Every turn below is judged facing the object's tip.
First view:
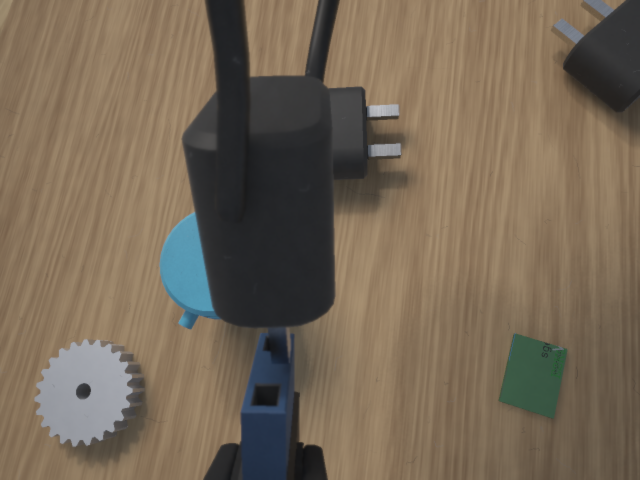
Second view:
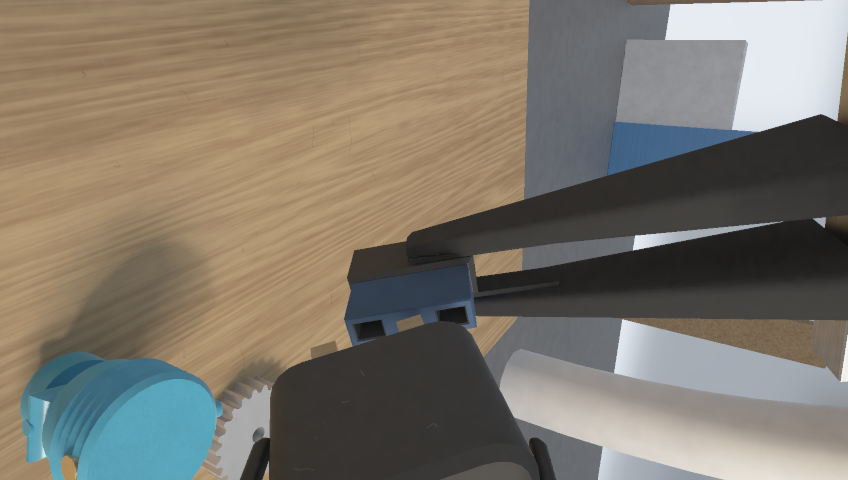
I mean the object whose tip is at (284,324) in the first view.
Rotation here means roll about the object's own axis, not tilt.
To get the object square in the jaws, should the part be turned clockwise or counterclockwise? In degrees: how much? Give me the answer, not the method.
counterclockwise, 12 degrees
